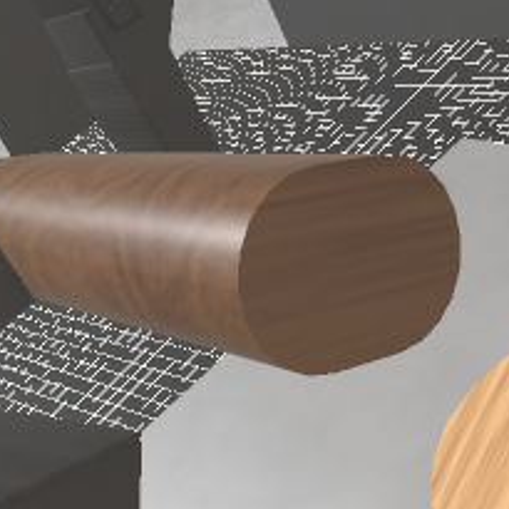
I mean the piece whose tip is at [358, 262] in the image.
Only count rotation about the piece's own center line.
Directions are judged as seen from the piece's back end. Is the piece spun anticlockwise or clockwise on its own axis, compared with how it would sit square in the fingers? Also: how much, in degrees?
Anticlockwise, 27 degrees
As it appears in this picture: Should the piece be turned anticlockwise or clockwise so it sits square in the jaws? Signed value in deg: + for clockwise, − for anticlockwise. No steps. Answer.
-27
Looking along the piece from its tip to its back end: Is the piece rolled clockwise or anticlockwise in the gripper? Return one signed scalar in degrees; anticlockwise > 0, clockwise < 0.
-27
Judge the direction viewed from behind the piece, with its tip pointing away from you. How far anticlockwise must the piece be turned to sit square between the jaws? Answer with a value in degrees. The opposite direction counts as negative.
-27
